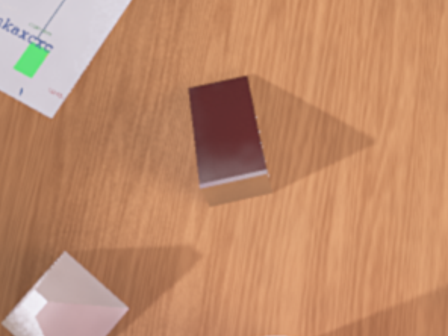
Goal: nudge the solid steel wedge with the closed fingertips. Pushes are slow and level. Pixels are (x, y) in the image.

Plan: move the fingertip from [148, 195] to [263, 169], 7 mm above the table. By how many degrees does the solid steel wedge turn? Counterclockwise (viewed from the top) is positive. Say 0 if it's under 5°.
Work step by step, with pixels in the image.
In the image, it goes mostly right.
The center of mass is at [230, 150]. Projected to the push's height, it's at [231, 154].
The push's line passes below the center of mass.
Pushing right, below the center of mass, turns it counterclockwise.
Answer: 58
